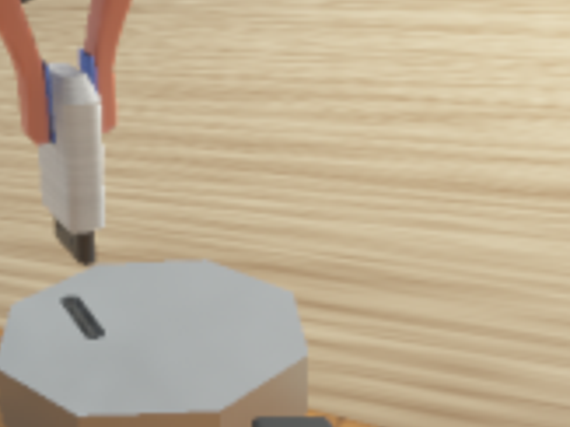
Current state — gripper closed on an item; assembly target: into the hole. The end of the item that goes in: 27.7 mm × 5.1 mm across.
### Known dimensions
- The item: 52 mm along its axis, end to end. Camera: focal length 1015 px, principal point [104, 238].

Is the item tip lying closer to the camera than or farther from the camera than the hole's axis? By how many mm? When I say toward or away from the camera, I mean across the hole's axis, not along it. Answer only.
1.9 mm farther

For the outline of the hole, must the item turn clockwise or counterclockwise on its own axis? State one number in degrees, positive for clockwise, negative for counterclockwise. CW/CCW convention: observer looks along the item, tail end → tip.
0

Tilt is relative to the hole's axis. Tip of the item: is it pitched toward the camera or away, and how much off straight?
Toward, 4°

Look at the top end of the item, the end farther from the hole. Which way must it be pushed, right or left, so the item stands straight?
Left

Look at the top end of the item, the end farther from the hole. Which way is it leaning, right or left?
Right
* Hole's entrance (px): [81, 316]
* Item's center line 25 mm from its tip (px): [69, 165]
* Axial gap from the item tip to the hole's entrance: 21.2 mm
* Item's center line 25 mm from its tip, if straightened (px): [66, 167]
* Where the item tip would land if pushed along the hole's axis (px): [80, 313]
